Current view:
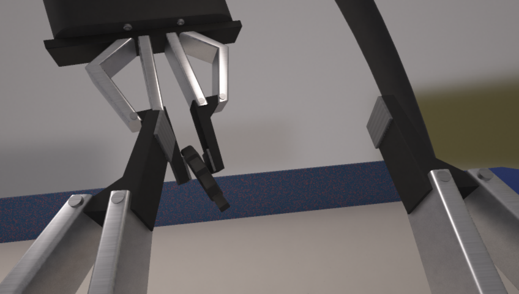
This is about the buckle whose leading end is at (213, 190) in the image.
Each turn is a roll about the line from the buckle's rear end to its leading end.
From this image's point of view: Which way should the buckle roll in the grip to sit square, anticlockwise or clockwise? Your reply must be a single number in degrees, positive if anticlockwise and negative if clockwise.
-17
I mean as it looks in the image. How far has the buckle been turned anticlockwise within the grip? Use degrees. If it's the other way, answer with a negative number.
+17
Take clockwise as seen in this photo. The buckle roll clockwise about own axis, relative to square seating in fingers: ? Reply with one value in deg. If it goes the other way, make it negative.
-17
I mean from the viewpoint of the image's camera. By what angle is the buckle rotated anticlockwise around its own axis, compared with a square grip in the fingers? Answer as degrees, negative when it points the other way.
+17
